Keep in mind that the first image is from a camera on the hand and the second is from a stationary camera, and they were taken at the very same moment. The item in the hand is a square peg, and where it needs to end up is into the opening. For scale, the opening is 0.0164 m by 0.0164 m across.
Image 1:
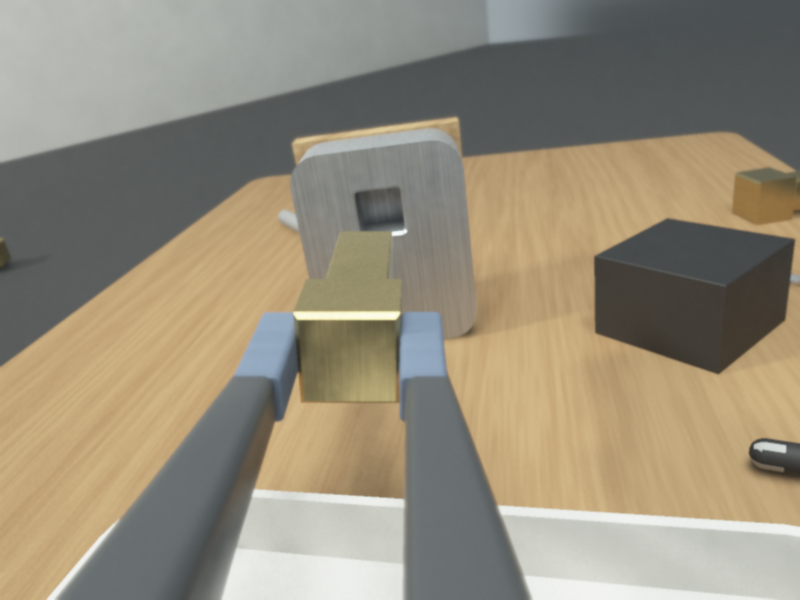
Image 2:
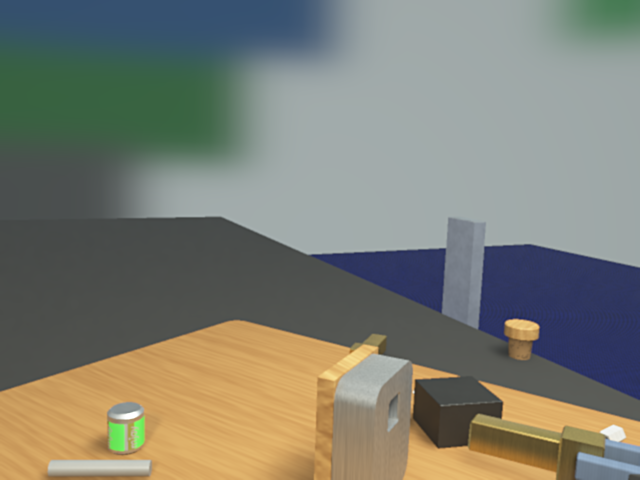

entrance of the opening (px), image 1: (379, 212)
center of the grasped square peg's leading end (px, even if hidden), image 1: (366, 255)
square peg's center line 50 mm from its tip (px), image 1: (353, 333)
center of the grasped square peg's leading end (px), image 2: (471, 431)
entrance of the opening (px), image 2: (394, 411)
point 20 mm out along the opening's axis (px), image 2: (428, 420)
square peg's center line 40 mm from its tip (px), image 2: (552, 450)
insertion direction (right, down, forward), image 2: [-0.89, -0.10, 0.45]
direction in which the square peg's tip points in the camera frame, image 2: [-0.89, -0.10, 0.45]
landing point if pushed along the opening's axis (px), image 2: (392, 412)
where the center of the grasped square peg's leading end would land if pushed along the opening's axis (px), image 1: (374, 211)
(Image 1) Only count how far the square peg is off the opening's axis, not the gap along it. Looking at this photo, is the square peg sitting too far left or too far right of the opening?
It's sitting too far left.
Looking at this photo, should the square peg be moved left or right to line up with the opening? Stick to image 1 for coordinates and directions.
It should be moved right.
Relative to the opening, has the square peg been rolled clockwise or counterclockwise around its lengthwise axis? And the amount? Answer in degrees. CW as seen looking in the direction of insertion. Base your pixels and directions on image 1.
clockwise, 7 degrees
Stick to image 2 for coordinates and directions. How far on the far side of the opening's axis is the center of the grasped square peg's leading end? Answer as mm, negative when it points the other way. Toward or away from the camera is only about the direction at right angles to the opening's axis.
-2.0
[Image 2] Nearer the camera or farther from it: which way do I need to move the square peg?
Farther from it.
